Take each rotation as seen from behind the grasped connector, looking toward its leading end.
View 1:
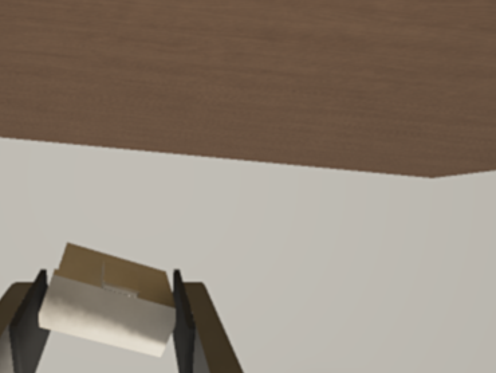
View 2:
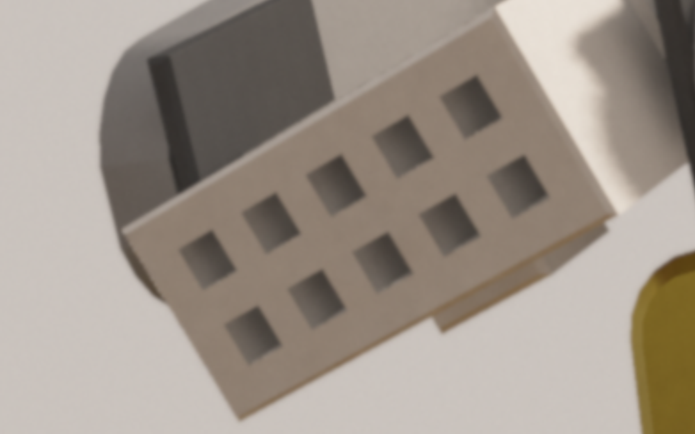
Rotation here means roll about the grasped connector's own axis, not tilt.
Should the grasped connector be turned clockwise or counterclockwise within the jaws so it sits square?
counterclockwise
